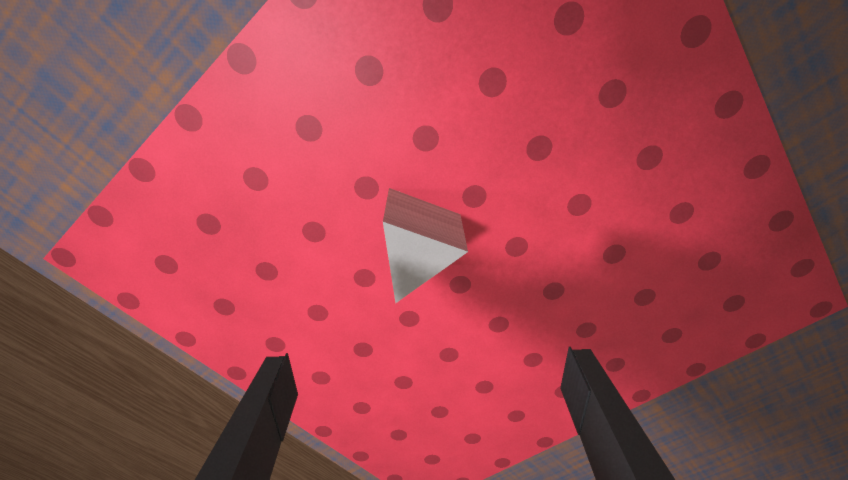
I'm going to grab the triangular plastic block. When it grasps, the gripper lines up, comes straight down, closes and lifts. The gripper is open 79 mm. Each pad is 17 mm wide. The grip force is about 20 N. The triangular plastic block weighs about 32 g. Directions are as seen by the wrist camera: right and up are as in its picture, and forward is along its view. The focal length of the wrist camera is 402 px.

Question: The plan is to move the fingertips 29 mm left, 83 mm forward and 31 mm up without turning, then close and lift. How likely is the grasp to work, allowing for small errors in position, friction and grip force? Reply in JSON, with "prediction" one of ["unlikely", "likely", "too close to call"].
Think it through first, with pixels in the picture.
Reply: Open fingertips: [290, 257] and [448, 253]
Their height above the table: 30 mm
Way in: a finger hits the triangular plastic block at [451, 249].
Answer: {"prediction": "unlikely"}
